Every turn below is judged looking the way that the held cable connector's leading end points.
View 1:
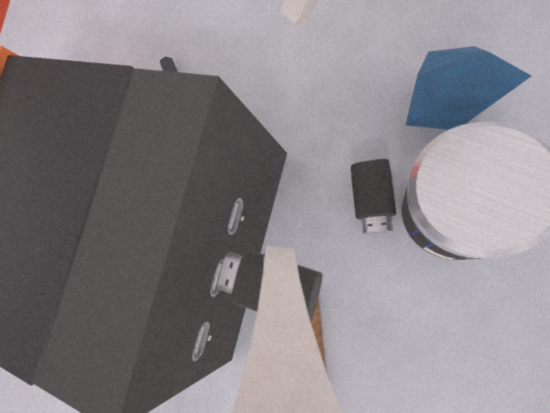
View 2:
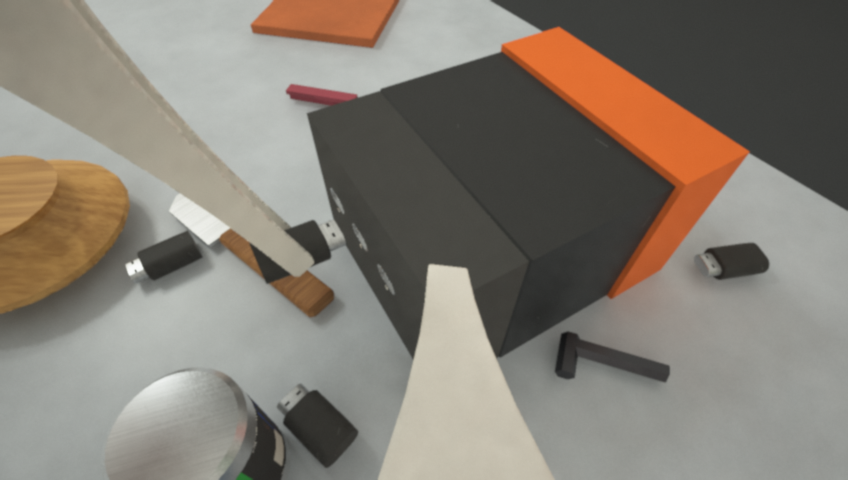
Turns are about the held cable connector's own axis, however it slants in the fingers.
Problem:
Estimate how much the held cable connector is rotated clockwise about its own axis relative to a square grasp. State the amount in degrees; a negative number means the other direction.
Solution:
20.3
